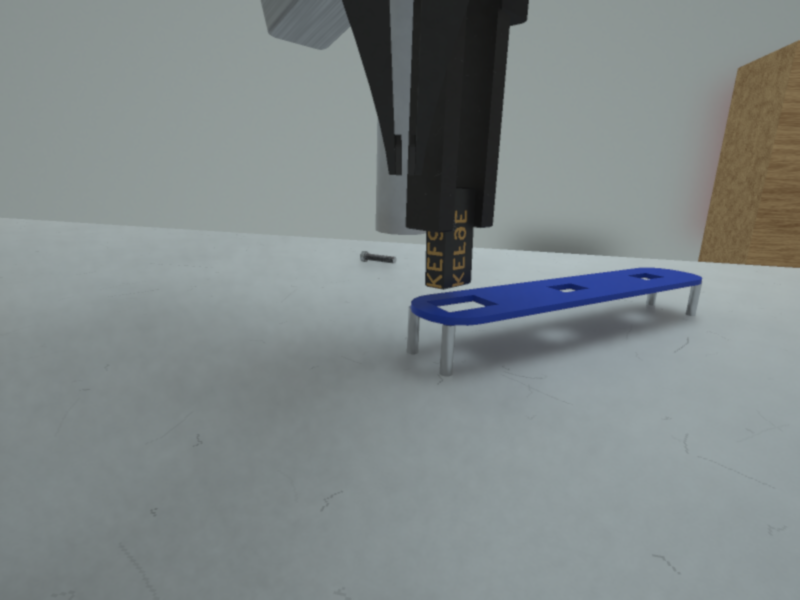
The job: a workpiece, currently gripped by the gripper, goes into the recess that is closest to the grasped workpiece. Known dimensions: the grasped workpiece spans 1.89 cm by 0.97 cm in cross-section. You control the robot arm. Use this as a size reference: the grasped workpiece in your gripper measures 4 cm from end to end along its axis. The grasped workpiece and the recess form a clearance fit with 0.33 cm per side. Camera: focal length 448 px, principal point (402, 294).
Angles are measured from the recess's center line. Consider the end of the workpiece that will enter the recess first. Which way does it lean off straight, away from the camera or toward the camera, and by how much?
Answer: Toward the camera, 2°
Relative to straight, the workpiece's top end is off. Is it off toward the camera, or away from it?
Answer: away
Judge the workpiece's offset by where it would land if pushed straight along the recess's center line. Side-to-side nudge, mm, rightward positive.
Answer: 6.2 mm
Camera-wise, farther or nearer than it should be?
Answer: Farther
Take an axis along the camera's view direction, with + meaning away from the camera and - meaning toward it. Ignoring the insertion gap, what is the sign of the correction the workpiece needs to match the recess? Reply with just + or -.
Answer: -
